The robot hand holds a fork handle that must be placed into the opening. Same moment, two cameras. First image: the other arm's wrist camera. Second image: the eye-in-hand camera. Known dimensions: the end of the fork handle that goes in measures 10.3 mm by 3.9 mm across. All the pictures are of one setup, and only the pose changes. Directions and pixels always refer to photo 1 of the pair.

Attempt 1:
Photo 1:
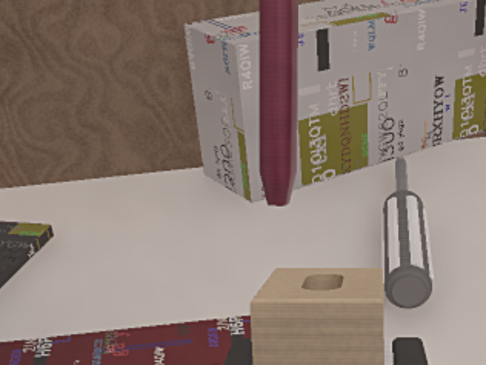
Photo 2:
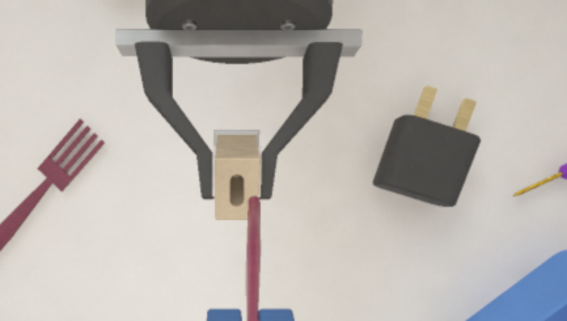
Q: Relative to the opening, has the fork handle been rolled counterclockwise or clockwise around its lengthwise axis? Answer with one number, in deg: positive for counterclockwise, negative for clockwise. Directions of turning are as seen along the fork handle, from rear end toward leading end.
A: 0

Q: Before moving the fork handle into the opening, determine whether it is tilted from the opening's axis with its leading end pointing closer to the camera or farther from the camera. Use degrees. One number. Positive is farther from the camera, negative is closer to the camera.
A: -1

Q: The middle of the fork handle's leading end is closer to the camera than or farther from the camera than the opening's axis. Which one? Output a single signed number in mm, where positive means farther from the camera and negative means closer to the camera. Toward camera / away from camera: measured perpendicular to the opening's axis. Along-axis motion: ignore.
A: 2.8

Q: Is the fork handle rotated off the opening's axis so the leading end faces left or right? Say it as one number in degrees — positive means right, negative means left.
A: -3
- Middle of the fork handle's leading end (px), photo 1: [278, 204]

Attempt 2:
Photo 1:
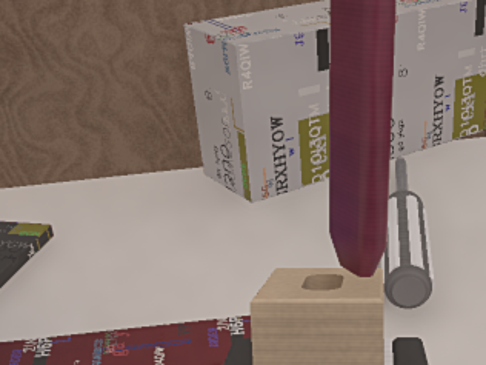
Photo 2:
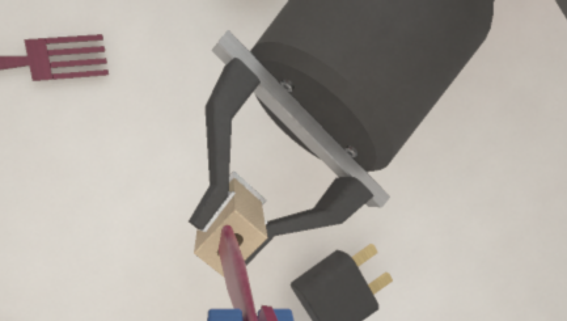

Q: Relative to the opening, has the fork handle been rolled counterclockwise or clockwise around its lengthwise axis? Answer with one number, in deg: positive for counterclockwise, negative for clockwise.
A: 32

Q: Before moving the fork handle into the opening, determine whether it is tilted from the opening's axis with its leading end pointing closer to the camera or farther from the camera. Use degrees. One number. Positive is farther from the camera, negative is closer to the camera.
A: 10

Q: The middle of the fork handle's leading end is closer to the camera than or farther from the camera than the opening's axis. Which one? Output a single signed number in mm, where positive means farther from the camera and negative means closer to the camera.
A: -2.3

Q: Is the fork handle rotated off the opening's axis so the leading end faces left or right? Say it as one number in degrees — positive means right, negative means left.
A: -2
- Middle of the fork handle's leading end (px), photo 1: [356, 269]

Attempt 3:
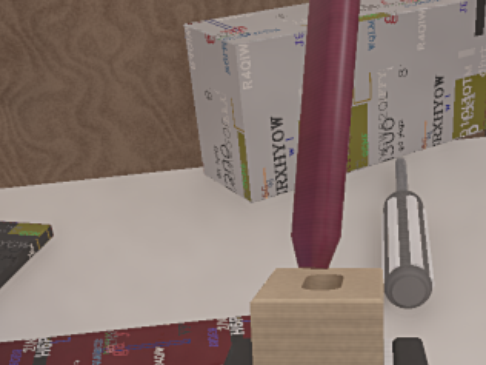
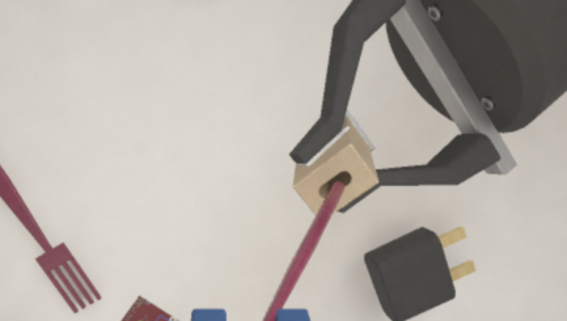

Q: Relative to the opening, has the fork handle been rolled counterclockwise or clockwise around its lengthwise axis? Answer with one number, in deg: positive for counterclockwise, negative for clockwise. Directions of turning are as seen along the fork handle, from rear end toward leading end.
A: 27

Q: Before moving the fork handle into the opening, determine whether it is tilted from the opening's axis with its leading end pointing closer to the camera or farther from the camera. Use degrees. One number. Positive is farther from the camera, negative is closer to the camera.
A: -12

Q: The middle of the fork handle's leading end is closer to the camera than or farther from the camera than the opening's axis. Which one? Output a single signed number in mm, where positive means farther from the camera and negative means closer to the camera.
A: 0.6

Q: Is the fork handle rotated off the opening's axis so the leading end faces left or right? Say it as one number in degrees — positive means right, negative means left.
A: -6
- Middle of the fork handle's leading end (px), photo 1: [312, 268]

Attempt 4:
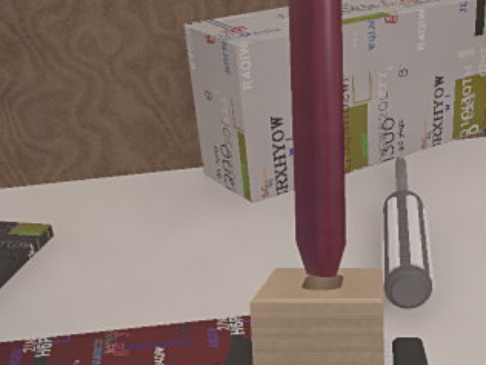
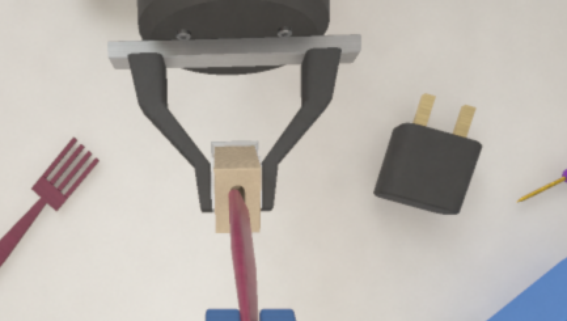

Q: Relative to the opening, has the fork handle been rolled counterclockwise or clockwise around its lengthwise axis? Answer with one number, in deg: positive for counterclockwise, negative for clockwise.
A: 26

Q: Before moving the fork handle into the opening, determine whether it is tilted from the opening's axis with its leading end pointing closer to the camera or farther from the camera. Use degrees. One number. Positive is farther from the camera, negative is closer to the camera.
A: -5

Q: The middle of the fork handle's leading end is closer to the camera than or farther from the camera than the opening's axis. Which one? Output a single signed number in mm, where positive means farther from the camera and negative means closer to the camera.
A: -1.4

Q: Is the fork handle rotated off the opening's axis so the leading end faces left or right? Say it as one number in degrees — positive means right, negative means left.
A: 0
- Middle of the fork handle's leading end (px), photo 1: [321, 275]

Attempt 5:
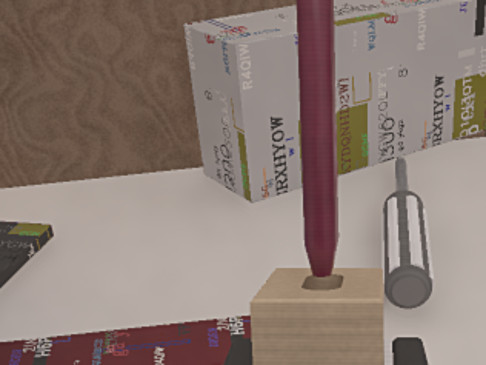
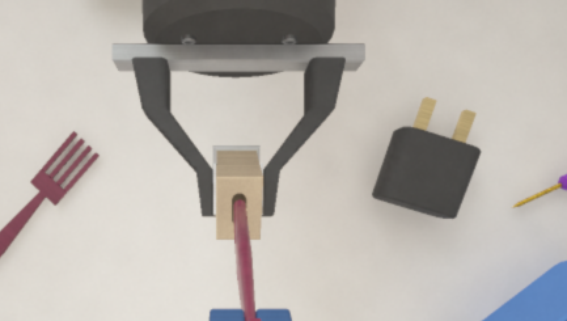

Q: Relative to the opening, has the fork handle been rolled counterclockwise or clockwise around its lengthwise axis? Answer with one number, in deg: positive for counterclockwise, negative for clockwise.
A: 0

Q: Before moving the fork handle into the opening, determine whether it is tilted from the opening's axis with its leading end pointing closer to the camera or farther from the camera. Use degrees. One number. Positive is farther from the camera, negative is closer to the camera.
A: 0

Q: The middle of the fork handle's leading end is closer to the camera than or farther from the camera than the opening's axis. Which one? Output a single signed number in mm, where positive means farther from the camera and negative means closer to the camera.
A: 0.0

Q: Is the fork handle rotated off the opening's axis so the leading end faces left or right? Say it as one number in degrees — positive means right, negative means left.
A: 0
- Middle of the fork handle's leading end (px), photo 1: [322, 272]

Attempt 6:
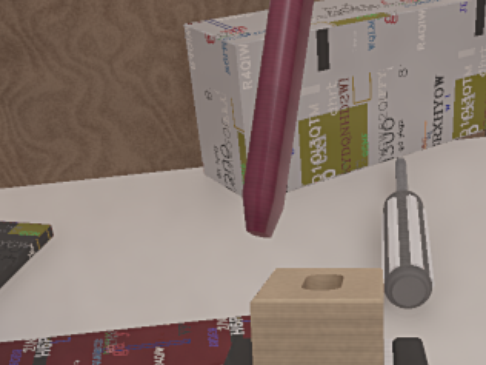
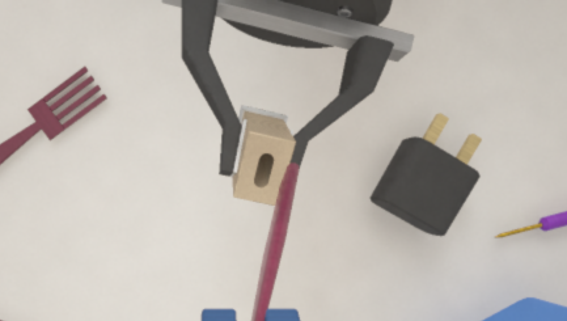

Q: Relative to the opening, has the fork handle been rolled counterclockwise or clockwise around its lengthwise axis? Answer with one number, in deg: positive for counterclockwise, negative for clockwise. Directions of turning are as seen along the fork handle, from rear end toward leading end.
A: -3

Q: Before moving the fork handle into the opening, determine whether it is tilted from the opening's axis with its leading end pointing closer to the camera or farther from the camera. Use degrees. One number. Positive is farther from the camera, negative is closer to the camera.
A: -13

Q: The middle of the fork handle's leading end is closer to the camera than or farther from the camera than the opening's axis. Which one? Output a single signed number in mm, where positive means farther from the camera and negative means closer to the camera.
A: -2.3

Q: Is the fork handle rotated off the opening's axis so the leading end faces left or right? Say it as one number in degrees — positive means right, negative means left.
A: -11
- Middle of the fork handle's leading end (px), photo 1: [258, 234]
